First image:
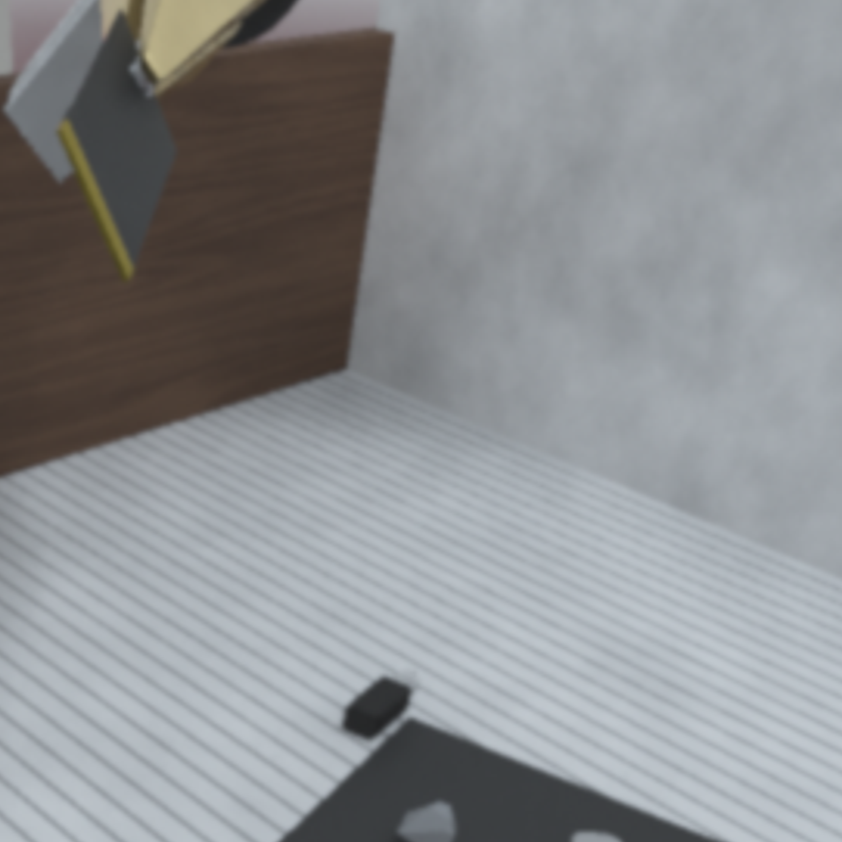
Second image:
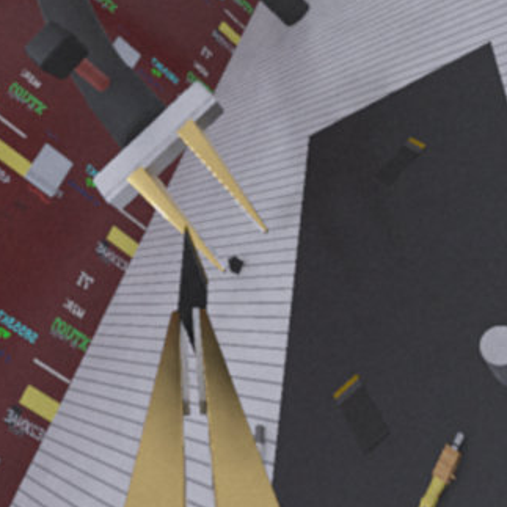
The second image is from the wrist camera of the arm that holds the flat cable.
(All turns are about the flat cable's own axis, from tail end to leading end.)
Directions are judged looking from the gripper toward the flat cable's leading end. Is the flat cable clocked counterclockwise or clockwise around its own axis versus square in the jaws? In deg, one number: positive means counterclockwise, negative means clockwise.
17

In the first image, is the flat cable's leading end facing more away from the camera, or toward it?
Toward

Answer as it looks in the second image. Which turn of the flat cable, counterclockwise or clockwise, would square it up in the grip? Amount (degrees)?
Clockwise, 17°

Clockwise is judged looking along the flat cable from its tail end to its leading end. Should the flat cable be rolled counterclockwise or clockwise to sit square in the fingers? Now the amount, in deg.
Clockwise, 17°
